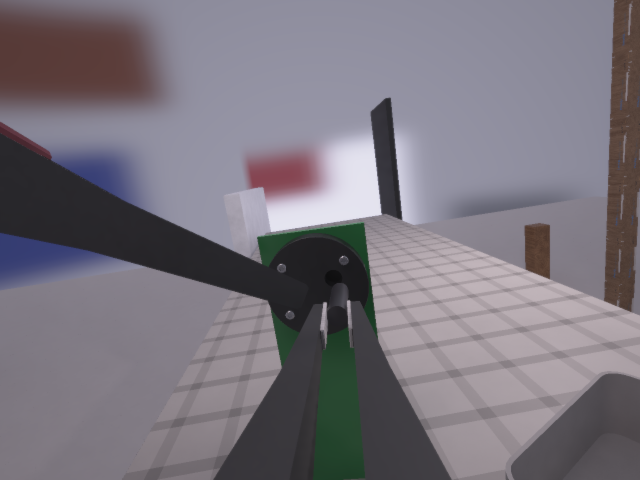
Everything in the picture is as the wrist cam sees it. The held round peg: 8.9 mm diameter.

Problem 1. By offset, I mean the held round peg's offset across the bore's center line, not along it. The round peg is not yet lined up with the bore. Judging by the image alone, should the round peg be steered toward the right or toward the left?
Toward the left
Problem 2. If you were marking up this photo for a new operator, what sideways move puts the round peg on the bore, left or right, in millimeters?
Left, 3.9 mm
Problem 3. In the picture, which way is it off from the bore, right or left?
right
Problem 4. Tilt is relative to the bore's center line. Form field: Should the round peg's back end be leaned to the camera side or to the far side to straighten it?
The back end should be leaned 4° to the far side.
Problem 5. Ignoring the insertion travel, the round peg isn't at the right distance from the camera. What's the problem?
It's too close to the camera.
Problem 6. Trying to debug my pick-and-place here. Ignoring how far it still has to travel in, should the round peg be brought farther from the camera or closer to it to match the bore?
Farther
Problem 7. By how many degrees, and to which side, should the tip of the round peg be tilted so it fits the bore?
2° to the left
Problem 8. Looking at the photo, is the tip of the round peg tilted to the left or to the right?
To the right.
